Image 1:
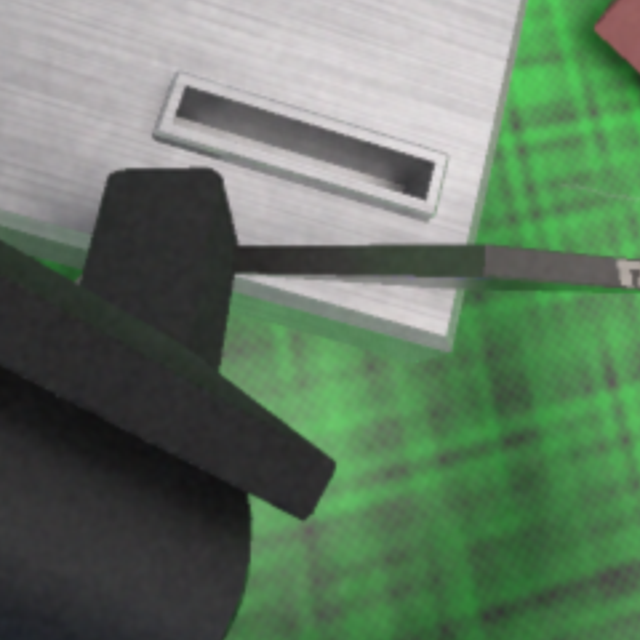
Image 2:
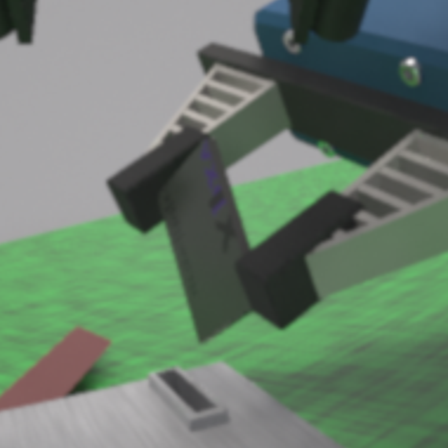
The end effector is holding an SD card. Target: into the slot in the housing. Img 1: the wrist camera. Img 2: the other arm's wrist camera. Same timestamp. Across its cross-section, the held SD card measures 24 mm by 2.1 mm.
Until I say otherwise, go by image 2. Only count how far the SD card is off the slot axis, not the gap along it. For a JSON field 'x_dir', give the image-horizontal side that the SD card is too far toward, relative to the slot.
right
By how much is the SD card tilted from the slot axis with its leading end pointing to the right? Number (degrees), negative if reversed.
7
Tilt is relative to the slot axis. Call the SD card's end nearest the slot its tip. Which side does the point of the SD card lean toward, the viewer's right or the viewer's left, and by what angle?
The viewer's right, 7°
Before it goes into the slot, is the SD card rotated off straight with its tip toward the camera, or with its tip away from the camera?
It's rotated with its tip toward the camera.
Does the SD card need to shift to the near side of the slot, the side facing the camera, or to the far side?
near
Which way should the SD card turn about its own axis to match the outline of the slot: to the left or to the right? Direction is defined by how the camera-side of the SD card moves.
left
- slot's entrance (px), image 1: (307, 143)
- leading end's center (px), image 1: (335, 268)
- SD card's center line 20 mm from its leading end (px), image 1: (492, 270)
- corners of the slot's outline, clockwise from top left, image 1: (185, 84), (435, 162), (426, 201), (171, 124)
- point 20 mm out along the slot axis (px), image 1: (350, 92)
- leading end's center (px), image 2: (231, 324)
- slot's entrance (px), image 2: (184, 388)
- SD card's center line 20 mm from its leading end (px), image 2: (201, 224)
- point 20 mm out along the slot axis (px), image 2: (165, 278)
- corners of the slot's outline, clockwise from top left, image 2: (155, 373), (174, 368), (218, 407), (195, 413)
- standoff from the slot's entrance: 8 mm
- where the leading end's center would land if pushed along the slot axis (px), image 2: (237, 367)
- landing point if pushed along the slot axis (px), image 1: (317, 280)
